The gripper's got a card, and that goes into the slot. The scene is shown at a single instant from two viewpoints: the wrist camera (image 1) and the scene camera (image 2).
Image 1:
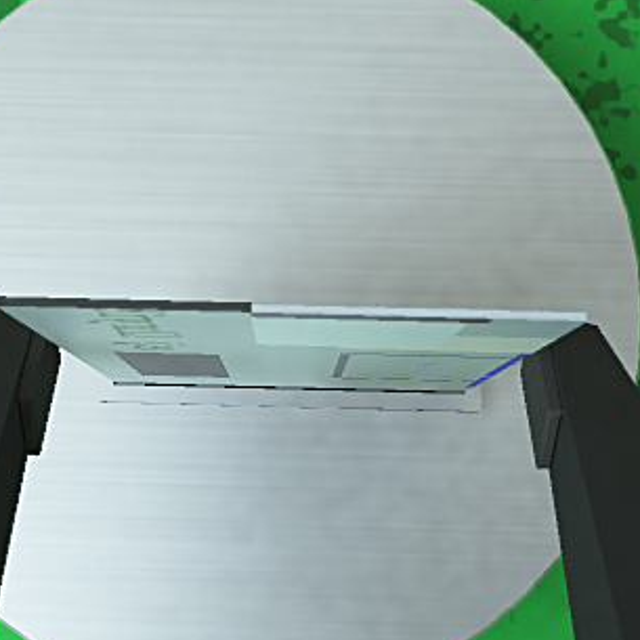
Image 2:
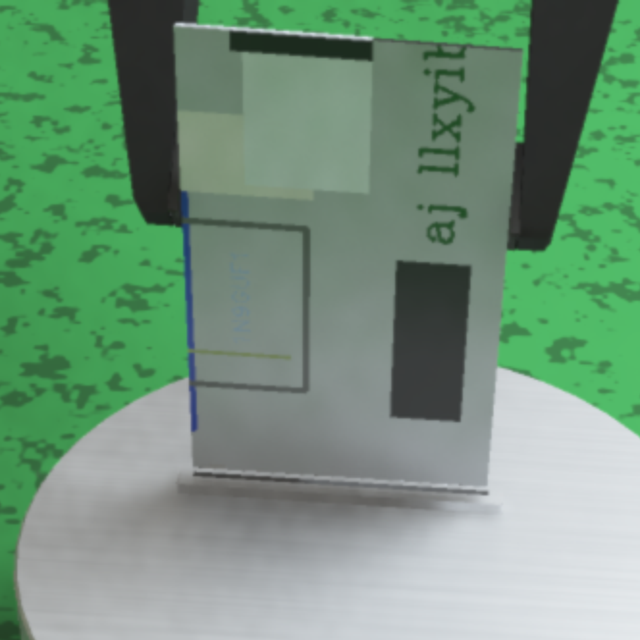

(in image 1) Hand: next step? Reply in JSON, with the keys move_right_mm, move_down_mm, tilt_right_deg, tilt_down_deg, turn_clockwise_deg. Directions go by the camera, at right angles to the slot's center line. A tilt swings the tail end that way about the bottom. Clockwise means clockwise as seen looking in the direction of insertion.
{"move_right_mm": -0.2, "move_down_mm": 0.0, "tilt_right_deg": 0, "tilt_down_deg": 0, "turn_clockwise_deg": 0}
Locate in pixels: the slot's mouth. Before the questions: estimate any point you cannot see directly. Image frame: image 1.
(288, 385)
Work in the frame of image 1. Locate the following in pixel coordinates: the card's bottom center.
(290, 384)
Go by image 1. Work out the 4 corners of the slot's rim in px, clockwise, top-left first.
(119, 376), (458, 385), (458, 393), (119, 384)
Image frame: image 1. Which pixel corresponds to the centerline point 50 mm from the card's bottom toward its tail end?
(290, 349)
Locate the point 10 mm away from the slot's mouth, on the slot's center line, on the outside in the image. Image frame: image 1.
(288, 379)
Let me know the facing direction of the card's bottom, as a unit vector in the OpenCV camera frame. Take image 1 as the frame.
[0.01, 0.13, 0.99]
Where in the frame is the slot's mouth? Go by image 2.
(341, 483)
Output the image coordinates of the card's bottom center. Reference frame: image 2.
(340, 476)
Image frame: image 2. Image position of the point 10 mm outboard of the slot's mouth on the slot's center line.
(342, 439)
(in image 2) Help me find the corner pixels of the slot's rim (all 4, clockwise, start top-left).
(199, 471), (483, 490), (483, 495), (198, 476)
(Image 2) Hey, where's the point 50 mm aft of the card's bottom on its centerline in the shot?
(345, 239)
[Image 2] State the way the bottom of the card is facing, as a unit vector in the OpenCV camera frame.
[-0.07, 0.79, 0.60]
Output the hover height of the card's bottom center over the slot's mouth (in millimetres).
2 mm
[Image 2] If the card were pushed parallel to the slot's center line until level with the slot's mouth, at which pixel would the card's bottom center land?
(340, 483)
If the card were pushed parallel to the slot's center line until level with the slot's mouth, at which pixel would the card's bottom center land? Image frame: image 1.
(290, 385)
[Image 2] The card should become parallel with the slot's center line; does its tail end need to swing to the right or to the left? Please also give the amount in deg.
Left, 0.1°
